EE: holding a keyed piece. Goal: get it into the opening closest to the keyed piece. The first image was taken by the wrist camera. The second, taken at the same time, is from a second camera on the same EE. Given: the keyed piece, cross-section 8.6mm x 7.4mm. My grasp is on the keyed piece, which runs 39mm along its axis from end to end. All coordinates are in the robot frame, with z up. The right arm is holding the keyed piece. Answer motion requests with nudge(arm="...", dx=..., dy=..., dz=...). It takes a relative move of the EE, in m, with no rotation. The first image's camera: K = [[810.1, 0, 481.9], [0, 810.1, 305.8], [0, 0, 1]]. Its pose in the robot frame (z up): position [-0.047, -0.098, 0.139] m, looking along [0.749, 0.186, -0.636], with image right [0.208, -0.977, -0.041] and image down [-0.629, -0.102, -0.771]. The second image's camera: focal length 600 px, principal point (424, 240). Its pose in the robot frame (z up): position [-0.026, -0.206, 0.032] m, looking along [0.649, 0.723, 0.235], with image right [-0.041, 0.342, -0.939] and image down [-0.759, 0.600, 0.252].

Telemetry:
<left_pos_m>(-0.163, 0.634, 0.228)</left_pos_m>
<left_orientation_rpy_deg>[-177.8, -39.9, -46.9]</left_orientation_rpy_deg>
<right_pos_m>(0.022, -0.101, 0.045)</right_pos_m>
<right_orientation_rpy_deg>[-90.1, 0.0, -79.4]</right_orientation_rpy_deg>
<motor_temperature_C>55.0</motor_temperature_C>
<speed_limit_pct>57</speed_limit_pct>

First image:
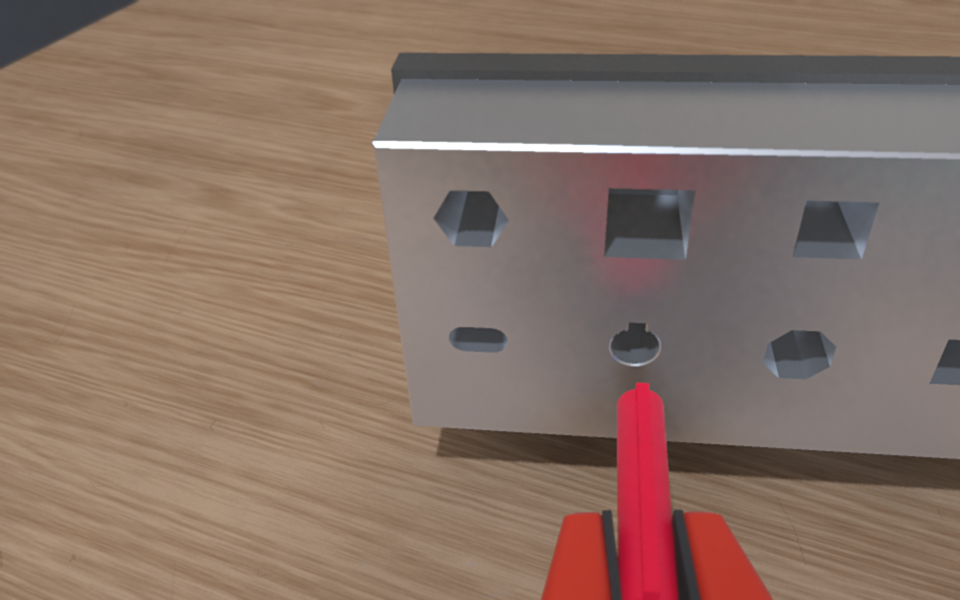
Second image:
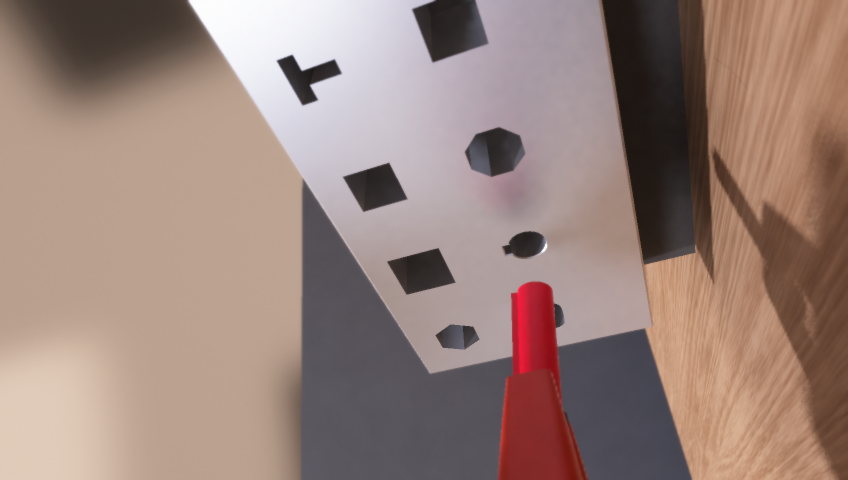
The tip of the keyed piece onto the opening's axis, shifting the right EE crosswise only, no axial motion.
nudge(arm="right", dx=0.000, dy=0.000, dz=0.000)
